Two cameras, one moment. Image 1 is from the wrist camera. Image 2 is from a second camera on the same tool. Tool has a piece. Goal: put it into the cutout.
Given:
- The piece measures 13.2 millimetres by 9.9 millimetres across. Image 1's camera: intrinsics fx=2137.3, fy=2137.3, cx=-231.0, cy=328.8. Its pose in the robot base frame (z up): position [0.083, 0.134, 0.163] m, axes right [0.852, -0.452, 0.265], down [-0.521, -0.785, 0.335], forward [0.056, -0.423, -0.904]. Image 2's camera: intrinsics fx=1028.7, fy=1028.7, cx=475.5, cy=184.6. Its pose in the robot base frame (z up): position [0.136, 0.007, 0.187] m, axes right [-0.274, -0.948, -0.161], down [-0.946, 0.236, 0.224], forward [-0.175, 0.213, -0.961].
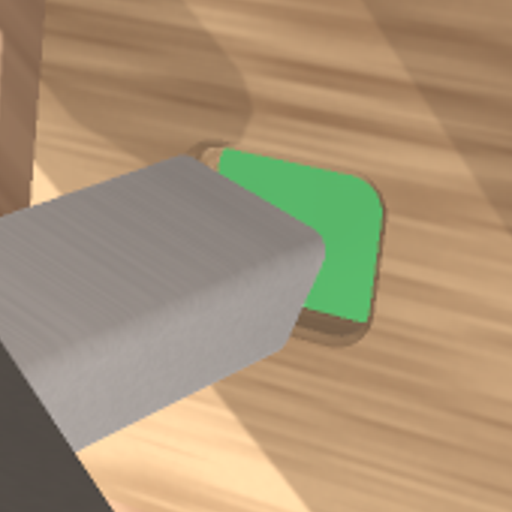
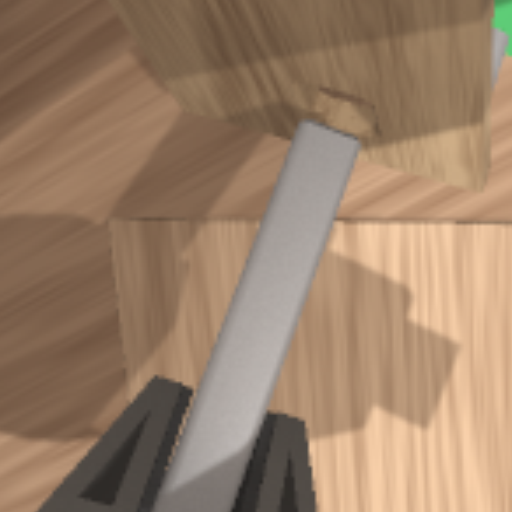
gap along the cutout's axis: 4.6 mm
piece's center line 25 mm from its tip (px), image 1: (26, 337)
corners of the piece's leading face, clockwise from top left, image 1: (186, 161), (323, 242), (278, 341), (146, 258)
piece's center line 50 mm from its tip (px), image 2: (210, 456)
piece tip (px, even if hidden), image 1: (232, 250)
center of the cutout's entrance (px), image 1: (273, 242)
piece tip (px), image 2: (327, 138)
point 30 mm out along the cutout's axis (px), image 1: (31, 345)
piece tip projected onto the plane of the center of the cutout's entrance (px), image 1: (264, 237)
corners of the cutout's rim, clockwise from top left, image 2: (294, 80), (368, 100), (378, 138), (310, 120)
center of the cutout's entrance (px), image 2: (338, 110)
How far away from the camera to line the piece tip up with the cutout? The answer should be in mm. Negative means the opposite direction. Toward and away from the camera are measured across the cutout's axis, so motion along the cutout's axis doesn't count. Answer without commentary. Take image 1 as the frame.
-0.4
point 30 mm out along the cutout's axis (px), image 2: (271, 291)
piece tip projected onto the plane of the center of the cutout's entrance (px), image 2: (337, 112)
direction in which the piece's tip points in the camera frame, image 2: [0.28, -0.91, 0.32]
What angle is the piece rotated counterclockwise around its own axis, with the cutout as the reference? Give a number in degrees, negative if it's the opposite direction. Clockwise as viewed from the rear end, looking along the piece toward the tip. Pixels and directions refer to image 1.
-17
